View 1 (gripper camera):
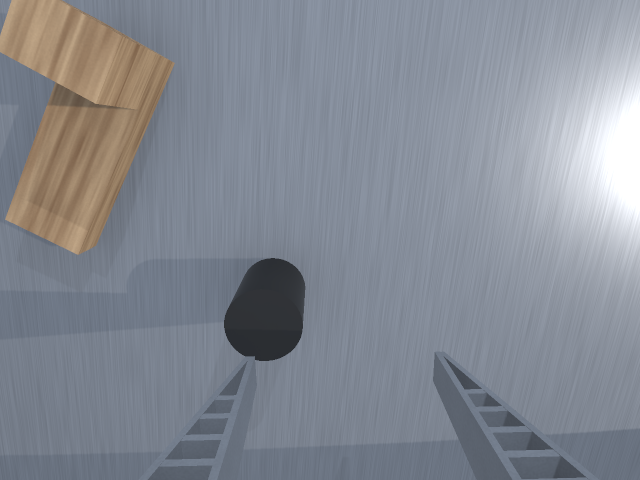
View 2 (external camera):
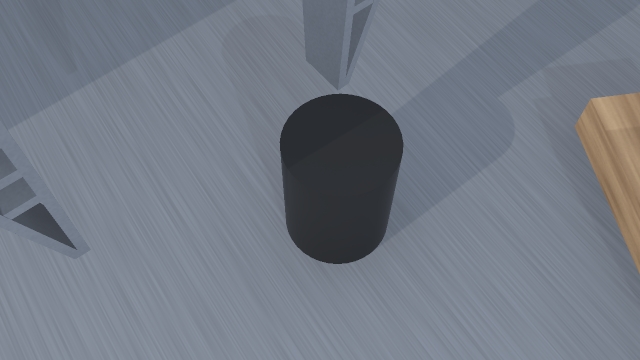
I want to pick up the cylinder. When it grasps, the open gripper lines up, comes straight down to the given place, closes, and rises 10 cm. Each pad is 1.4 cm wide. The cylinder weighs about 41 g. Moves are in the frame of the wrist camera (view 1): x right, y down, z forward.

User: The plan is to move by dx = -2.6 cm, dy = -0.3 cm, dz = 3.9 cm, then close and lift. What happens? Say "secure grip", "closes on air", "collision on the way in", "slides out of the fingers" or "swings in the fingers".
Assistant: slides out of the fingers

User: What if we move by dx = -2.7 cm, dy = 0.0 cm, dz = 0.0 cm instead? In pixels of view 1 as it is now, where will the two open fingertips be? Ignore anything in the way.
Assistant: [191, 370] and [369, 366]

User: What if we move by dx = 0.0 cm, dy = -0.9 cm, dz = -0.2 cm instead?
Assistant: [255, 350] and [435, 345]
